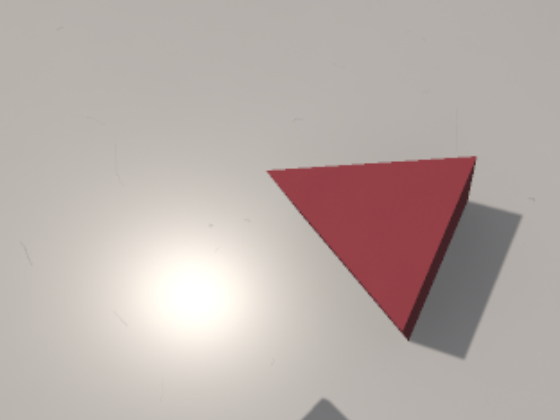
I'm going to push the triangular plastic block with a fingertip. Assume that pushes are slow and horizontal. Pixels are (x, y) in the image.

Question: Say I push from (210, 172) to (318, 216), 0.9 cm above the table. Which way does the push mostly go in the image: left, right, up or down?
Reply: right

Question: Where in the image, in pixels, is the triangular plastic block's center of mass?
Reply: (387, 235)

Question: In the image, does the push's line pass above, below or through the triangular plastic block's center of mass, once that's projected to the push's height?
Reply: Through it

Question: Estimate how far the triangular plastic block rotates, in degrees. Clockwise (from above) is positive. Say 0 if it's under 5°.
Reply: 0
